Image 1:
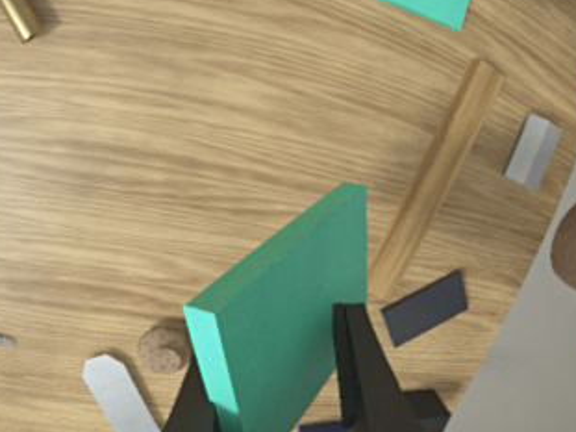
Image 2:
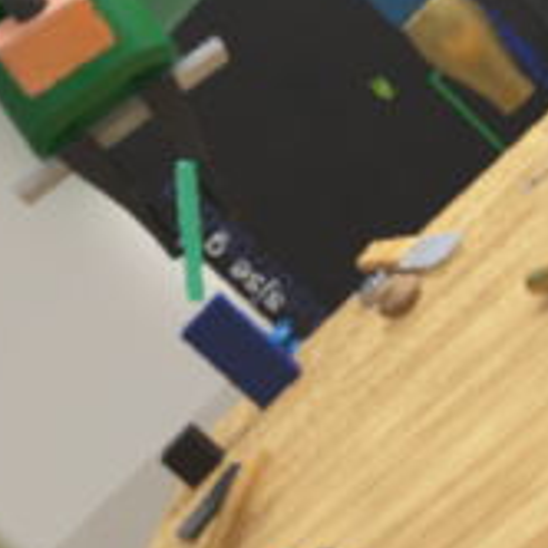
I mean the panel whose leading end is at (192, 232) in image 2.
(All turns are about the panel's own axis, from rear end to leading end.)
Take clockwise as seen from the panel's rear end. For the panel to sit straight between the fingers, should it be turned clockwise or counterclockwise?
clockwise

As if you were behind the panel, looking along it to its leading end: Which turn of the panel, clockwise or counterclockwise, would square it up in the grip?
clockwise

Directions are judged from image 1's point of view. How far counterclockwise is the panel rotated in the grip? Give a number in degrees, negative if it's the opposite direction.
-32

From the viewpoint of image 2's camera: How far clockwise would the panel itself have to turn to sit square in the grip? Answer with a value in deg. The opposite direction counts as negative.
-32
